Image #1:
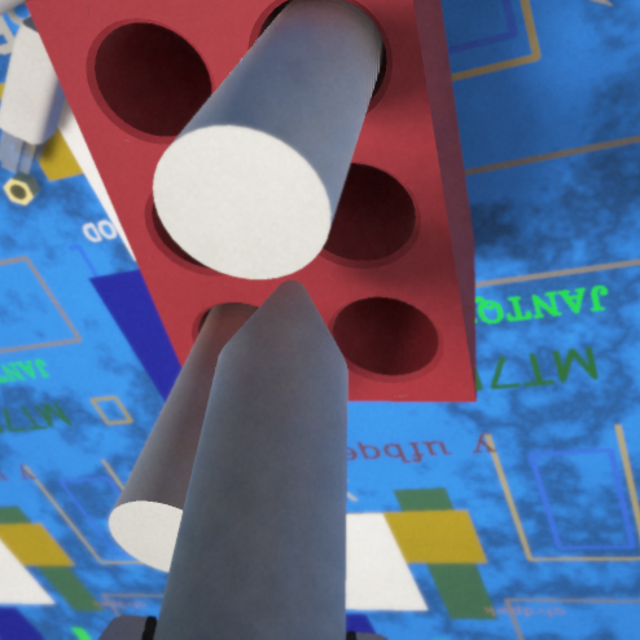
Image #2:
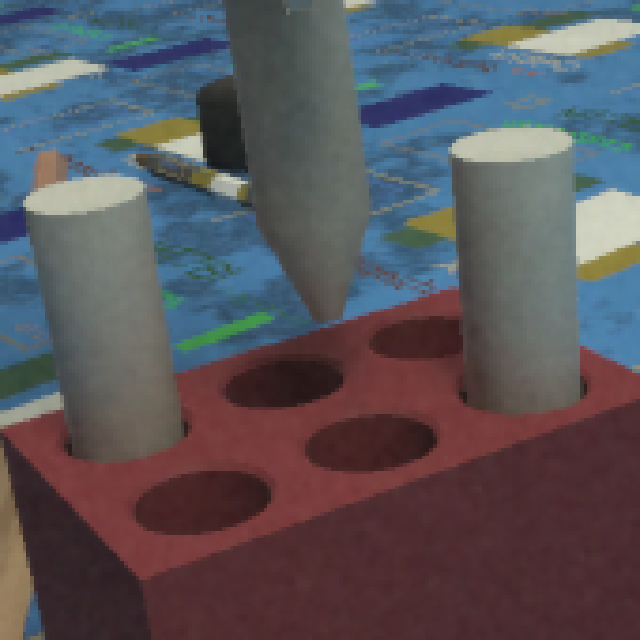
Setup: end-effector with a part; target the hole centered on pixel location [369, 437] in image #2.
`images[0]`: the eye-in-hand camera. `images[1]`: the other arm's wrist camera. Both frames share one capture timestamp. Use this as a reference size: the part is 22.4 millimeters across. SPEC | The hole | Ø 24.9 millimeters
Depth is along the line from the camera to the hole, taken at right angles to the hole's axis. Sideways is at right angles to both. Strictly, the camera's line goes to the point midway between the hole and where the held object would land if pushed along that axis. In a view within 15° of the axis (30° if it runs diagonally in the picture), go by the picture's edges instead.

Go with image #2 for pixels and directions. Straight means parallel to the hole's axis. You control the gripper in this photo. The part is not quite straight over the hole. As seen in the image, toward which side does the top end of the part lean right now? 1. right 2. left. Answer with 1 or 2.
2
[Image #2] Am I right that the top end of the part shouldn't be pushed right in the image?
No
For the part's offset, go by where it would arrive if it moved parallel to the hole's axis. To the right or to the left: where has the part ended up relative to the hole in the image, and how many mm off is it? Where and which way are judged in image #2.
To the left, 5.5 mm
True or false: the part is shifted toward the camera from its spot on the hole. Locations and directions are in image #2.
False
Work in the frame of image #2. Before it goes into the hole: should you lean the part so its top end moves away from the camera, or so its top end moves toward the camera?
toward
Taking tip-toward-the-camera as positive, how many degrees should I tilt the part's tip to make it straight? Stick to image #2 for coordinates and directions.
-8.7 degrees
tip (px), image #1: (291, 290)
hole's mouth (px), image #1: (202, 228)
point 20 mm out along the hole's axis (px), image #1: (166, 287)
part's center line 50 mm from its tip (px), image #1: (260, 553)
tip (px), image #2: (328, 319)
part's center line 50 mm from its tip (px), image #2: (291, 60)
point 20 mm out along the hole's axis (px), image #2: (359, 339)
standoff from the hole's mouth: 15.3 mm
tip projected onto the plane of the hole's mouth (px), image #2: (336, 389)
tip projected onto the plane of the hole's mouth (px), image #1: (308, 243)
